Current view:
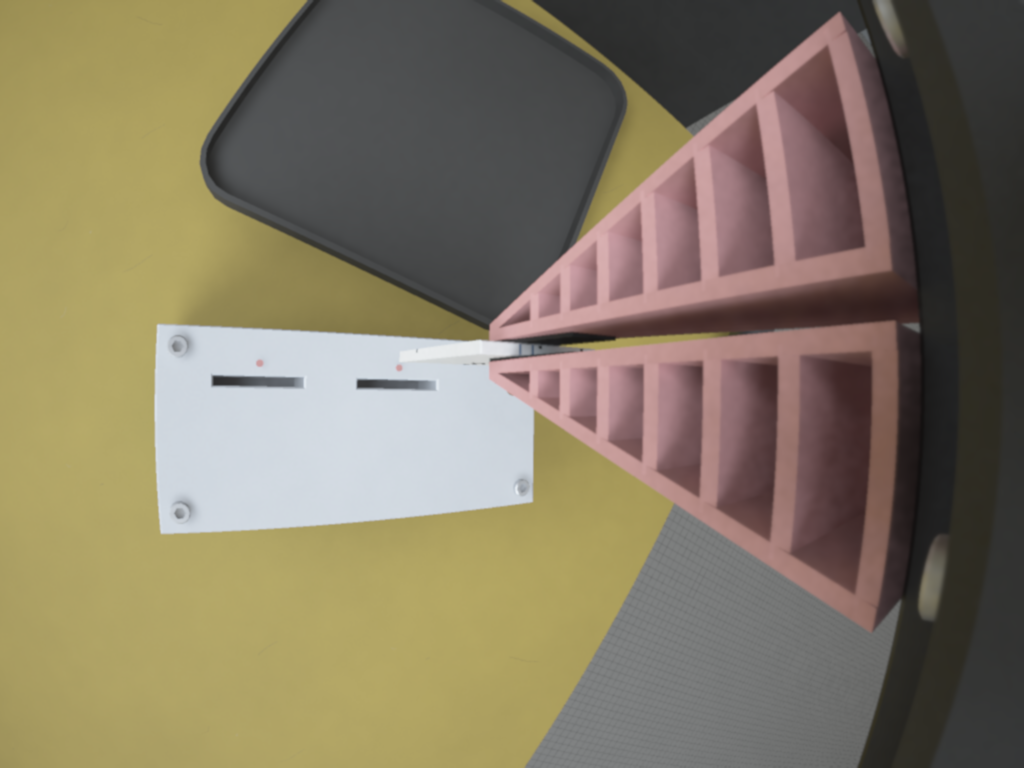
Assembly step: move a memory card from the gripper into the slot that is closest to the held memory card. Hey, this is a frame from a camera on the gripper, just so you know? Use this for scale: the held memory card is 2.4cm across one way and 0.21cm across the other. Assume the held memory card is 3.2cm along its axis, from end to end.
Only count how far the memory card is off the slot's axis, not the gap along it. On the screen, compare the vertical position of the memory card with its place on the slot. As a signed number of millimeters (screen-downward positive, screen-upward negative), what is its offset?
-5.1 mm

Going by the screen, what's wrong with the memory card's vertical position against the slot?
It's high

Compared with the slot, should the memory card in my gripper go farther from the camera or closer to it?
It should go farther from the camera.

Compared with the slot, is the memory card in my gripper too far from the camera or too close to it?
It's too close to the camera.

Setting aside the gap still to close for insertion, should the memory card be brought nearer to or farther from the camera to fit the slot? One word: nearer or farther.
farther
